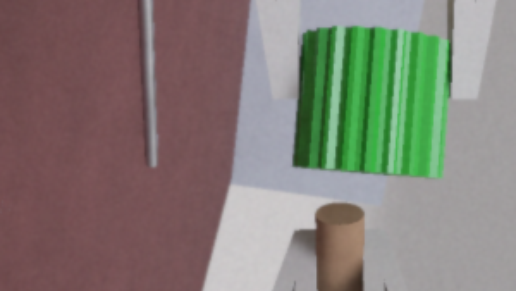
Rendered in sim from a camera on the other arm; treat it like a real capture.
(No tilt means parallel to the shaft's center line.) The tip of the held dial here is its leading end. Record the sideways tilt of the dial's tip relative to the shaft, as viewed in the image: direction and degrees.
Left, 4°
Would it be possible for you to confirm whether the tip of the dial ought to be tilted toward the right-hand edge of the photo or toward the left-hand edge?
It ought to be tilted toward the right-hand edge.
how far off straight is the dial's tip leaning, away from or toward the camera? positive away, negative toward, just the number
-26°
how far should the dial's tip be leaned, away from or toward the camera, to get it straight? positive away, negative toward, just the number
+26°
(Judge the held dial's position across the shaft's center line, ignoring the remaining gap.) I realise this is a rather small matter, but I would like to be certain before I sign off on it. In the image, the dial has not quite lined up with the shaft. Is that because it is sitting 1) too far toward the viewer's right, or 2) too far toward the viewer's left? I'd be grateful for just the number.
1
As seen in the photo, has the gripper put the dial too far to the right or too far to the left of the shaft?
It has put it too far to the right.
